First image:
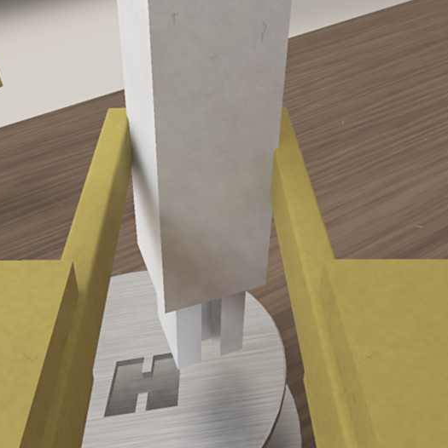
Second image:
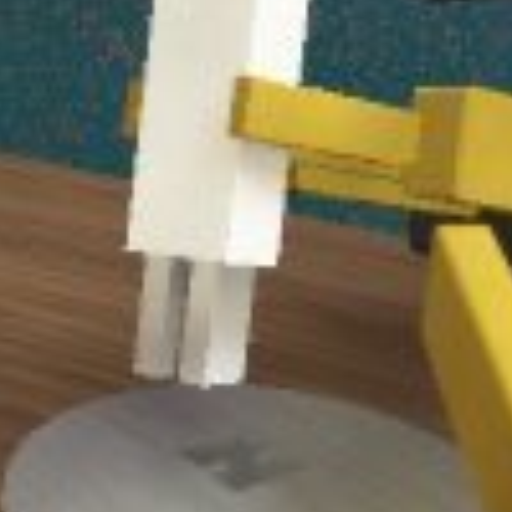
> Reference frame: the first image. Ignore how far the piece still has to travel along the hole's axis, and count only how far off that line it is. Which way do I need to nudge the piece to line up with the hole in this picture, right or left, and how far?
Left, 15.7 mm
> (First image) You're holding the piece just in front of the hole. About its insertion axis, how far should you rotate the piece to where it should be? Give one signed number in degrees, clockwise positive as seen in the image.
+20°
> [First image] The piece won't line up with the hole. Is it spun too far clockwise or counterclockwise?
It's spun 20° too far counterclockwise.
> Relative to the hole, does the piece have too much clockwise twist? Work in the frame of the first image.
No.
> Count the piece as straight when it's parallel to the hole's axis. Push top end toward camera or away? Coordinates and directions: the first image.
away
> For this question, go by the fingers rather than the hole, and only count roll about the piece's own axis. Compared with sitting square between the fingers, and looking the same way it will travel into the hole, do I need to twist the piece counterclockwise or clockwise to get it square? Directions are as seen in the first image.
clockwise
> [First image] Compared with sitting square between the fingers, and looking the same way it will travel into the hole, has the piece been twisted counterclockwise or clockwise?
counterclockwise
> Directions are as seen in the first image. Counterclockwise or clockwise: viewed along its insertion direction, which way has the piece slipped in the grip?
It has slipped counterclockwise in the grip.
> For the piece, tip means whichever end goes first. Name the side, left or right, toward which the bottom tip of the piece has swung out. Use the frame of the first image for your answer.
left
